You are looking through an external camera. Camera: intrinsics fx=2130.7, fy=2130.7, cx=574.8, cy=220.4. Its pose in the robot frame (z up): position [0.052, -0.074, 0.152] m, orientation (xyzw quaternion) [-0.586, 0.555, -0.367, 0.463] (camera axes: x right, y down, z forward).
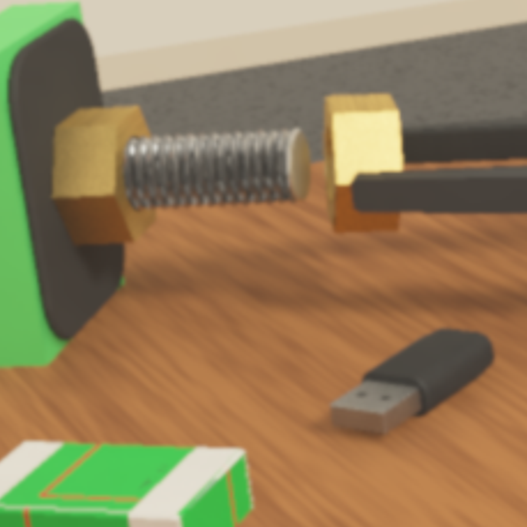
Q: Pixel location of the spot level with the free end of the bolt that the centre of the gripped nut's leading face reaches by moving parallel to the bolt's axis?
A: (301, 165)

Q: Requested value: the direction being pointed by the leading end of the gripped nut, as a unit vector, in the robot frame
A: [-0.31, 0.95, 0.10]

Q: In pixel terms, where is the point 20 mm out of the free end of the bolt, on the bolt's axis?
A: (395, 161)

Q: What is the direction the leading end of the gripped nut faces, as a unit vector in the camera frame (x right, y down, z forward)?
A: [-0.98, 0.04, -0.20]

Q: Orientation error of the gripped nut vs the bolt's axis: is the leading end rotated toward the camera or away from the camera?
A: Toward

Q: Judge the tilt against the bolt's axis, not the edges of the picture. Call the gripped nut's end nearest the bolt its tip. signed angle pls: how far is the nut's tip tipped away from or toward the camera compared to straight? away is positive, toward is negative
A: -19.2°

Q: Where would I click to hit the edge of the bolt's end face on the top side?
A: (299, 131)

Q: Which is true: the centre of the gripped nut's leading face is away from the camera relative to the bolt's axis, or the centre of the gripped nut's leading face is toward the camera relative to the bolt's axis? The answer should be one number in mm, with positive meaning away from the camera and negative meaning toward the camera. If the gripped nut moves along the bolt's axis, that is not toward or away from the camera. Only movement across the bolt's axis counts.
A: 0

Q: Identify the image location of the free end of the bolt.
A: (301, 165)

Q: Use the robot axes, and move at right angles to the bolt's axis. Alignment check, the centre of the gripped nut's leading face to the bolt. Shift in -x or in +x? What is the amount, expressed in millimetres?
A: 0 mm

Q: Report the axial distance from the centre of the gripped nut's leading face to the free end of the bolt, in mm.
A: 6

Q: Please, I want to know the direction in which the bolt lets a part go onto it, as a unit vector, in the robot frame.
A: [0.00, 1.00, 0.00]
